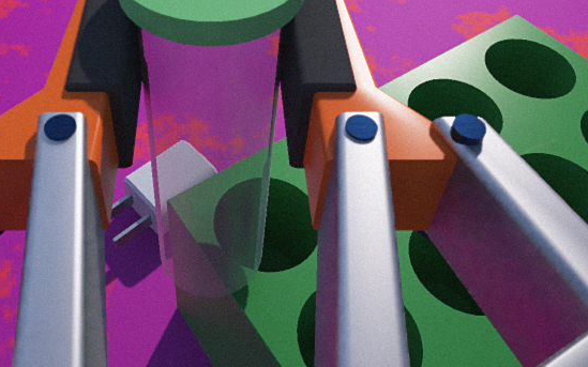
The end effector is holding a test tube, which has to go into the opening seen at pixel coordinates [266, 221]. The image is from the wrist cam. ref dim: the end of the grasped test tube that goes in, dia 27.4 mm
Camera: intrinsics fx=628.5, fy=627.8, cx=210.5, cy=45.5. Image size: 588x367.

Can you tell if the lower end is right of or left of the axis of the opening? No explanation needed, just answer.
left
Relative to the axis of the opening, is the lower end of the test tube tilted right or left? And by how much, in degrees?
0°
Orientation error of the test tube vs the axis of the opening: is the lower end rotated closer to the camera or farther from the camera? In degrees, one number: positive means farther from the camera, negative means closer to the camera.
-1
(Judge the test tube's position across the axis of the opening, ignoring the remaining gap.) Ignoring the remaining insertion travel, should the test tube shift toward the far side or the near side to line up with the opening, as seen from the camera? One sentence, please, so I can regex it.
It should shift toward the far side.
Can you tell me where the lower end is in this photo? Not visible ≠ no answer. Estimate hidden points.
x=211, y=250
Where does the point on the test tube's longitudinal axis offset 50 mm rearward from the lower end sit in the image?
x=211, y=128
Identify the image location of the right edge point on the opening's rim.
x=320, y=225
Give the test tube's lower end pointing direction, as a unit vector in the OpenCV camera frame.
[0.00, 0.75, 0.67]
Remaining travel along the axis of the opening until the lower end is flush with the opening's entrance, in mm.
5.3 mm
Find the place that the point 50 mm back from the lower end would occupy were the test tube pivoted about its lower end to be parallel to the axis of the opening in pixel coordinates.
x=209, y=130
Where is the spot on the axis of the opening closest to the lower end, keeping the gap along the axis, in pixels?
x=267, y=211
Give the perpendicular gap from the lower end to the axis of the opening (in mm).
20.0 mm
